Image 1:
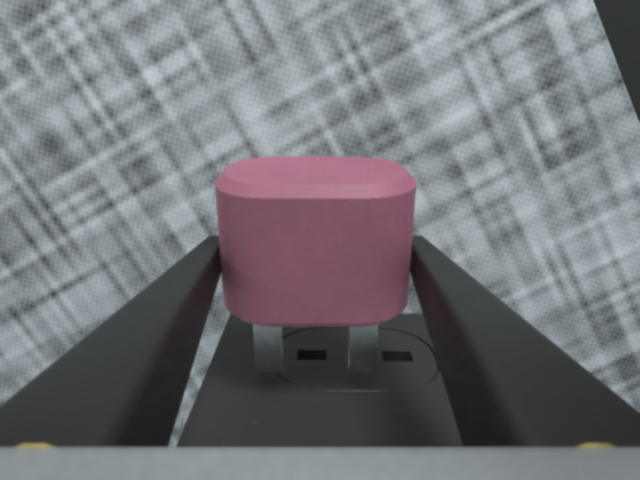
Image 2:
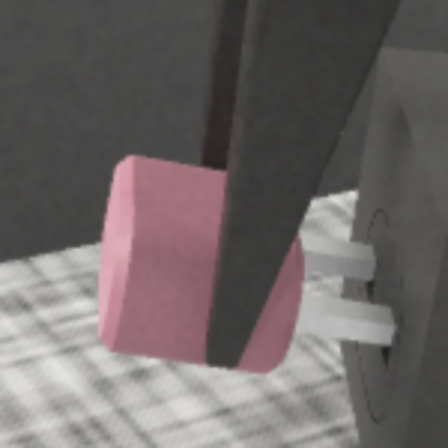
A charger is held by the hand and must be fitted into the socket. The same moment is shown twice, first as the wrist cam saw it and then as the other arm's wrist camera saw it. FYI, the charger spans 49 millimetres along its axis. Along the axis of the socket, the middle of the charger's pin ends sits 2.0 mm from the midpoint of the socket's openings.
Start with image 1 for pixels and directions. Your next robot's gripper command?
Tilt the charger's tail end 7° away from the camera, pivoting on its tip. Shift the charger 9.6 mm right and 10.7 mm away from the camera. Then guide it straight in.
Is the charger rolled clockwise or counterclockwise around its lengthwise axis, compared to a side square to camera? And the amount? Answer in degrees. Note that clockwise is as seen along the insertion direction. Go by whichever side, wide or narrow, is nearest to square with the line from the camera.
0°
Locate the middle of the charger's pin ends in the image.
(315, 368)
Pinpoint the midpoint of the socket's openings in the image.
(354, 355)
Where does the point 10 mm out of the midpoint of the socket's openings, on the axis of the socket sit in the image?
(355, 319)
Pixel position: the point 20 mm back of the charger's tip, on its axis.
(315, 294)
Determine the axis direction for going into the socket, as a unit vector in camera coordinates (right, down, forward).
[-0.01, 0.96, 0.27]
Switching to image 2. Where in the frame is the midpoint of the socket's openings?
(377, 314)
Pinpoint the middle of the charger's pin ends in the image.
(383, 294)
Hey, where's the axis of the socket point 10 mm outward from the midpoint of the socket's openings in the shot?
(325, 311)
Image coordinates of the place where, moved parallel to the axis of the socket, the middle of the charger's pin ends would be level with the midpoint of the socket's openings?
(394, 294)
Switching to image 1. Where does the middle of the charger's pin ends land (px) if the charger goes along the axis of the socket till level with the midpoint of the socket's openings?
(315, 375)
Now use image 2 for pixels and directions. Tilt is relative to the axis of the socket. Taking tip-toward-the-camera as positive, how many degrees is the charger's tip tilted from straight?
-4 degrees
